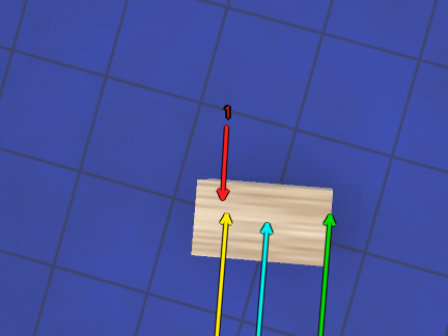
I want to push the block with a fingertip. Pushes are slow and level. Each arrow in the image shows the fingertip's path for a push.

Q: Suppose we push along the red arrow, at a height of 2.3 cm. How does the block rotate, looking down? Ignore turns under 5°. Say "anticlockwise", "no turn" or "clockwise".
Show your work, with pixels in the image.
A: The push goes from [226, 126] to [222, 198].
In the image, it goes mostly down.
The center of mass is at [265, 219].
The push's line passes left of the center of mass.
Pushing down, left of the center of mass, turns it counterclockwise.
Answer: anticlockwise
